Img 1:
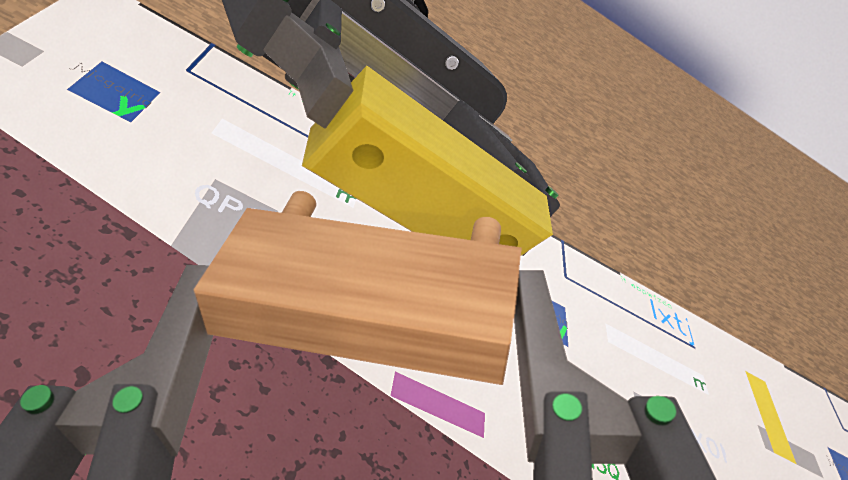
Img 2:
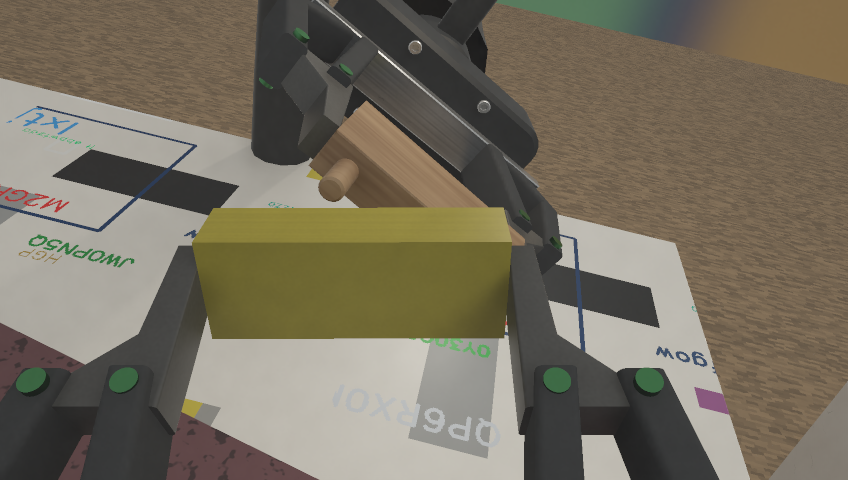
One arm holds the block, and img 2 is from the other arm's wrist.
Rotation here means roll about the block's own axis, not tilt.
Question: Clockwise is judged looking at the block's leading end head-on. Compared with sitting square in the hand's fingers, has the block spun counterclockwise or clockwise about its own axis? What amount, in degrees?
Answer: counterclockwise, 2 degrees

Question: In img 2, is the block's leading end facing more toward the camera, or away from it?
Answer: toward
